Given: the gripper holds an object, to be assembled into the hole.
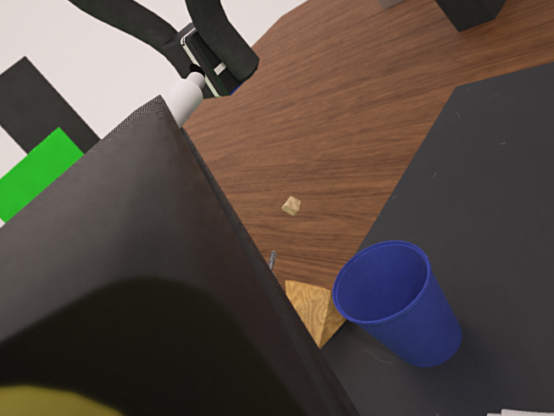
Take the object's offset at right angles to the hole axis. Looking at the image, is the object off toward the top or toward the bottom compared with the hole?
It's off toward the bottom of the image.
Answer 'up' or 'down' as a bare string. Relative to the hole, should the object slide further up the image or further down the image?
up
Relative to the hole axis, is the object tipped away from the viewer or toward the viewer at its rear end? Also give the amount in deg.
Toward, 18°
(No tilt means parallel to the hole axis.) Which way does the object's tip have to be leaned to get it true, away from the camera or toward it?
Toward
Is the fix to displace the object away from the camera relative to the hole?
Yes
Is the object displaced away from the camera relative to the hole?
No
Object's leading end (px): [197, 79]
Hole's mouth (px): [197, 72]
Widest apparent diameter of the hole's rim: 20 px
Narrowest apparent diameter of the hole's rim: 11 px
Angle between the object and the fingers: 35°
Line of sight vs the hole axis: 58°
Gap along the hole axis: 3.3 mm
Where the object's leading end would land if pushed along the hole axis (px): [203, 73]
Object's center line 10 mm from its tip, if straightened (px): [176, 98]
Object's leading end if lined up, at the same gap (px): [190, 77]
